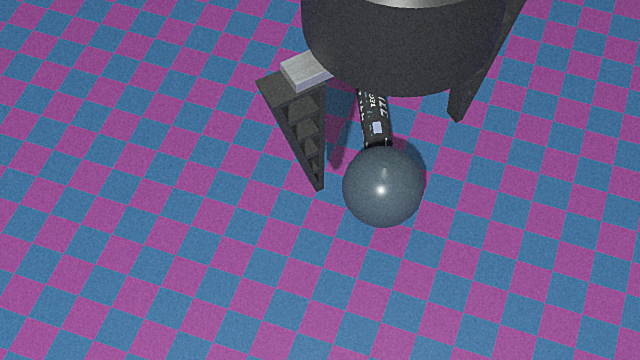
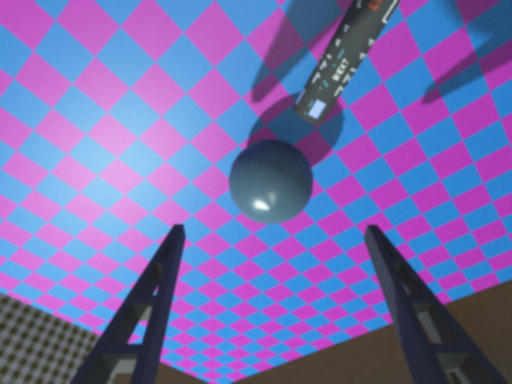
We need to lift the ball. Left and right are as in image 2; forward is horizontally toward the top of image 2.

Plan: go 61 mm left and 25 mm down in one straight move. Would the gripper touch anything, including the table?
Yes.
